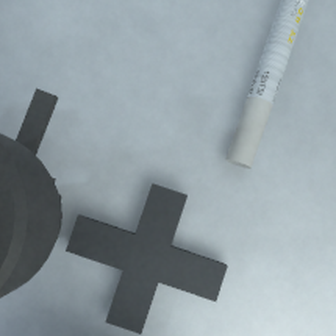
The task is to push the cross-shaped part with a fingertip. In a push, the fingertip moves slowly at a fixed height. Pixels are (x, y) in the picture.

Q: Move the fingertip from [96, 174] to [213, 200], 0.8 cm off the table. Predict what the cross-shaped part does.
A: It slides, and turns clockwise by about 45° (seen from above).

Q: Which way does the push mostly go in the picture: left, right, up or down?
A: right
